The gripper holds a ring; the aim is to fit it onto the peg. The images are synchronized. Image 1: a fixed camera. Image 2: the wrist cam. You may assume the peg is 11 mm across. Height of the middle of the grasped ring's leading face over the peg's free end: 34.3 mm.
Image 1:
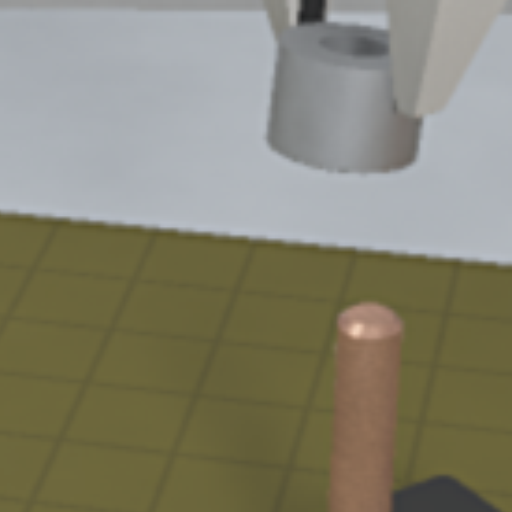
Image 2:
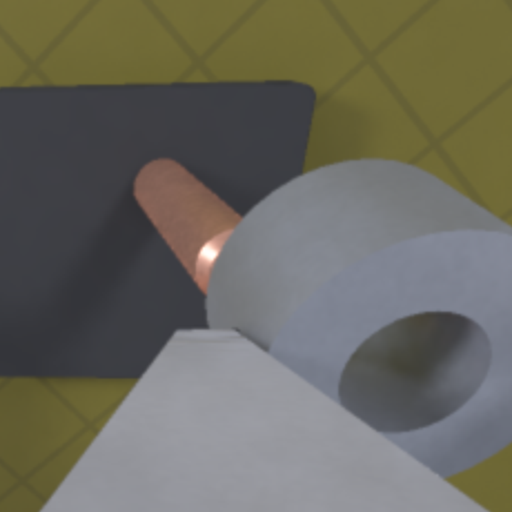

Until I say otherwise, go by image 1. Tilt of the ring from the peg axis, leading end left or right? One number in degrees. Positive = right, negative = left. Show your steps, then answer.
Leading end at (341, 147)
10 mm back along its center line: (349, 90)
If it were straight, that would be at (344, 92)
The difference has a component of 5.1 px right
At about 6.24 px/mm, that's 5.1 / 6.24 = 0.8 mm
Its back end leans asin(0.8 / 10) = 5° that way, so its leading end points left
=> -5

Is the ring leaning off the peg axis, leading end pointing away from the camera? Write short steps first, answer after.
If it were straight, the ring would be seen about 65° from end-on
It's seen about 71° from end-on
Its back end leans 71 - 65 = 6° away from the camera, so its leading end points toward the camera
=> No

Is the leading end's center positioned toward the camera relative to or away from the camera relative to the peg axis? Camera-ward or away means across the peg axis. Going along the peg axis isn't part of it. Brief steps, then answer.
Image 1: leading end at (341, 147), peg at (370, 314)
Image 2: leading end at (332, 283), peg at (237, 269)
Let g be the gap along the axis, d the offset away from image 1's camera, and s the offset to the right in image 1
s ≈ -6.3 mm
In image 1 it looks 27.1 mm out along the axis: 0.87 g + 0.49 d = 27.1
In image 2 it looks 7.1 mm out along the axis: 0.39 g + 0.92 d + 0.1 s = 7.1
Solving: g = 34.7 mm, d = -6.3 mm
=> Toward
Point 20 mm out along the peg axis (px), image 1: (376, 211)
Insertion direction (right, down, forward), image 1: [0.01, 0.88, 0.47]
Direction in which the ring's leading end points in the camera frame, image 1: [-0.09, 0.92, 0.38]
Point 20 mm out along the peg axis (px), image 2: (281, 317)
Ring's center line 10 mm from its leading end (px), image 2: (375, 331)
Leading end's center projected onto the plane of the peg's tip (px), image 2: (240, 208)
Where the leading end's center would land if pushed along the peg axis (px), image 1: (332, 330)
